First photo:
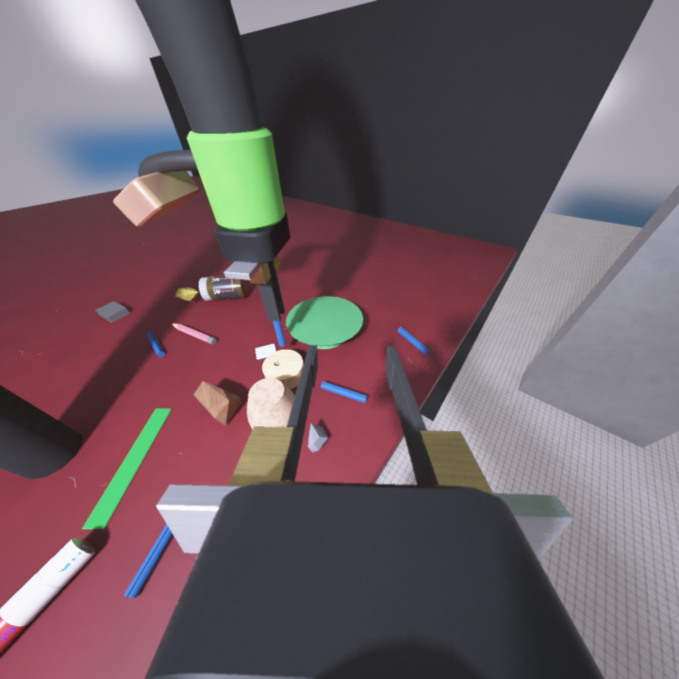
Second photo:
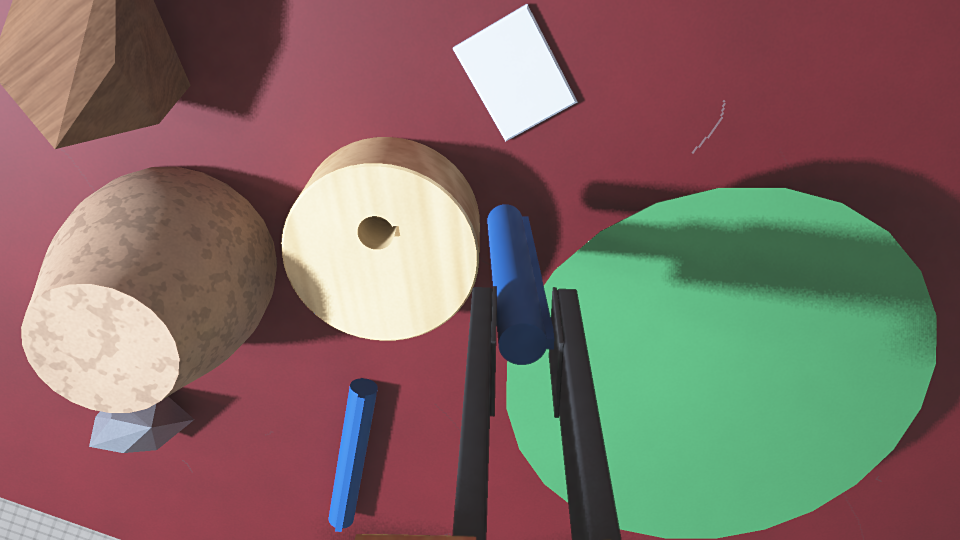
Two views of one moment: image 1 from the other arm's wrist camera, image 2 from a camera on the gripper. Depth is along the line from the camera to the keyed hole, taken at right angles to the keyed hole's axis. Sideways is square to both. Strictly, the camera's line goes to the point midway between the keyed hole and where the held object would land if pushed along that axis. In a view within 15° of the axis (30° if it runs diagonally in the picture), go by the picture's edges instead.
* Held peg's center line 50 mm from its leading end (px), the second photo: (519, 320)
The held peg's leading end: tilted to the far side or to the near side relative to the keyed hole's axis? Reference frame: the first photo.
Near side
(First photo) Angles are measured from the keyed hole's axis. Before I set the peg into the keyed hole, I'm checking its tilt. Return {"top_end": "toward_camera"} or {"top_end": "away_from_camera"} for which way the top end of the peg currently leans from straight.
{"top_end": "away_from_camera"}
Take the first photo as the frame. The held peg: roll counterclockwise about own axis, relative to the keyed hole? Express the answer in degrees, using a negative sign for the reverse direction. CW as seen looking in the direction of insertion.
-6
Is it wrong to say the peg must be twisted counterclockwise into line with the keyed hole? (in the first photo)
No
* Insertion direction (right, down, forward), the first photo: [0.02, 0.72, 0.70]
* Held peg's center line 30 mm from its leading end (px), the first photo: (278, 327)
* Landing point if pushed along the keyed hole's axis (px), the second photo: (504, 217)
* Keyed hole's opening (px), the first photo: (277, 363)
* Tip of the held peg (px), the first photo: (282, 344)
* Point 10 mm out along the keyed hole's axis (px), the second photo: (370, 249)
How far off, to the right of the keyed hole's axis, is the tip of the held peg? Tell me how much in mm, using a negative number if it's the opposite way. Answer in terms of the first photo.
13.4
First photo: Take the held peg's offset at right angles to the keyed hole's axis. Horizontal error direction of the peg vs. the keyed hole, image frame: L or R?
R
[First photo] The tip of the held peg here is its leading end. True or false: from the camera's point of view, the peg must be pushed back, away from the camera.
False
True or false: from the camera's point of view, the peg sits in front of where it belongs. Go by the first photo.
False
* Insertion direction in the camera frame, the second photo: [0.00, -0.45, 0.89]
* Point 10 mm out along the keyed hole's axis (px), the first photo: (275, 358)
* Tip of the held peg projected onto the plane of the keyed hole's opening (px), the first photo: (282, 345)
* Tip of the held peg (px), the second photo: (505, 220)
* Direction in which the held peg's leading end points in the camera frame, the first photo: [0.03, 0.74, 0.67]
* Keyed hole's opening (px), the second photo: (375, 233)
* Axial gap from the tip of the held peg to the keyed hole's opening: 1.9 mm
